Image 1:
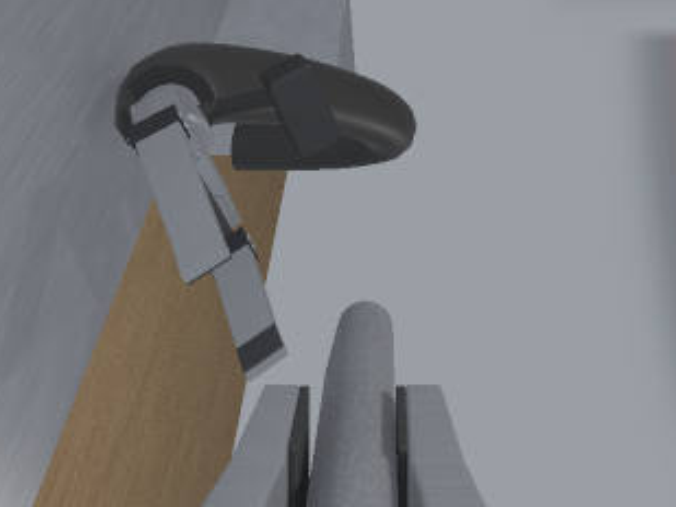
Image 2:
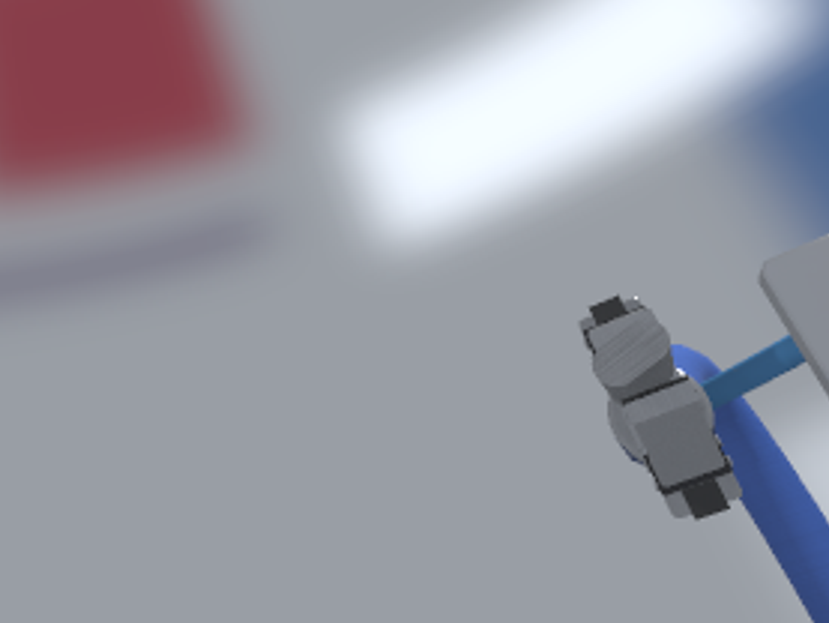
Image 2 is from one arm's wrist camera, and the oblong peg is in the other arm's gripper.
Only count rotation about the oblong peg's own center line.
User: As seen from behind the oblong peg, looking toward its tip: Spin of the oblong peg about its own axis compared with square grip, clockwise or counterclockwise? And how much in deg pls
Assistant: Clockwise, 15 deg
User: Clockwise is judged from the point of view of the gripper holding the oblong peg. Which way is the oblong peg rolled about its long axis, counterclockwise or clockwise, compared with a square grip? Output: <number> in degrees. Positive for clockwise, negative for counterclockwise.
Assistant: 15
